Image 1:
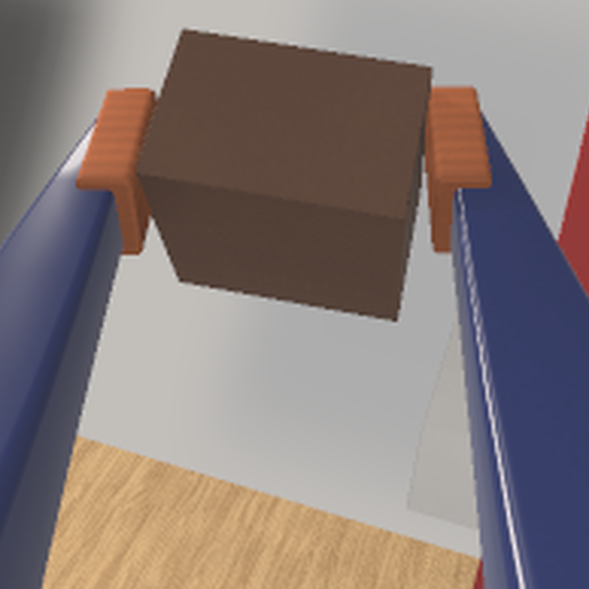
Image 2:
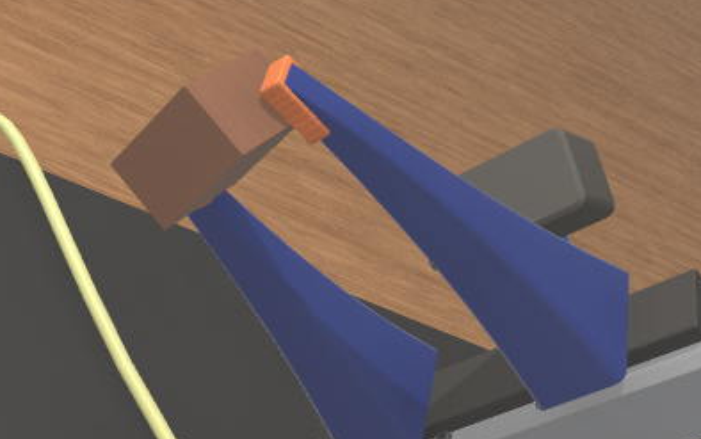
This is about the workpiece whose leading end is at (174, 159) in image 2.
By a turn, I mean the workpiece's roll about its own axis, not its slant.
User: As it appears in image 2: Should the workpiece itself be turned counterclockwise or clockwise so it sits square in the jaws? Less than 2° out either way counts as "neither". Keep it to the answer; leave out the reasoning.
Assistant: Clockwise
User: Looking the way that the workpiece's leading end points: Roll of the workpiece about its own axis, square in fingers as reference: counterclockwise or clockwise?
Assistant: Clockwise
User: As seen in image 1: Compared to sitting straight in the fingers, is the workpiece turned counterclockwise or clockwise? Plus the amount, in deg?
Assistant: 11.0° clockwise
